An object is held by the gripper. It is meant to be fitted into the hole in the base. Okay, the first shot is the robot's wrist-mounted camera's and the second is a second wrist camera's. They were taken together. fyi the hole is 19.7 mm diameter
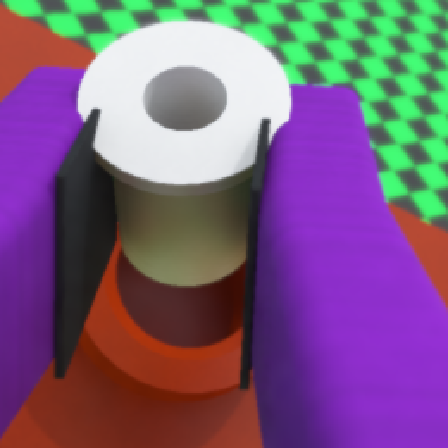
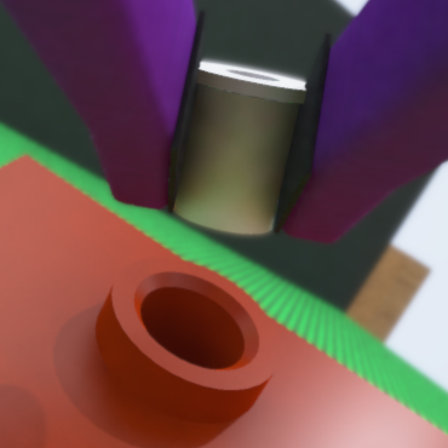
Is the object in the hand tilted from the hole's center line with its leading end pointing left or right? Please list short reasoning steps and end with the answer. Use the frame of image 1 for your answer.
Leading end at (188, 226)
20 mm back along its center line: (185, 117)
If it were straight, that would be at (224, 172)
The difference has a component of 39.3 px left
At about 9.65 px/mm, that's 39.3 / 9.65 = 4.1 mm
Its tail end leans asin(4.1 / 20) = 12° that way, so its leading end points right
=> right
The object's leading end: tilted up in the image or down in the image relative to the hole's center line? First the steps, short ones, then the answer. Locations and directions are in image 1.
Leading end at (188, 226)
20 mm back along its center line: (185, 117)
If it were straight, that would be at (224, 172)
The difference has a component of 54.8 px up in the image
At about 9.17 px/mm, that's 54.8 / 9.17 = 6.0 mm
Its tail end leans asin(6.0 / 20) = 17° that way, so its leading end points down in the image
=> down
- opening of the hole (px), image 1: (193, 270)
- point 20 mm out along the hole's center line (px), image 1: (224, 228)
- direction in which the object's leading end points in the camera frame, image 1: [-0.08, 0.67, 0.74]
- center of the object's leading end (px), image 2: (222, 217)
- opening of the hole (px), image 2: (197, 318)
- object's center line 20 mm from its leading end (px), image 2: (248, 95)
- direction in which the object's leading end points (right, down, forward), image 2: [-0.18, 0.96, 0.21]
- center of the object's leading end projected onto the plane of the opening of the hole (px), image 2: (173, 310)
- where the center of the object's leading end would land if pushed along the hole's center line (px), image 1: (159, 269)
